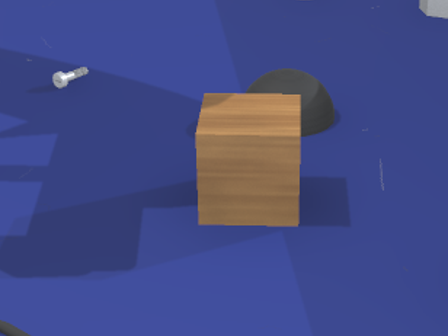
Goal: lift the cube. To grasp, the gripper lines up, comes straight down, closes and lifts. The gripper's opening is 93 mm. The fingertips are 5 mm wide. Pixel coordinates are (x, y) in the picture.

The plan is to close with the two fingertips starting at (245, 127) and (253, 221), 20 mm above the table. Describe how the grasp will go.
It's held firmly, and lifts cleanly.
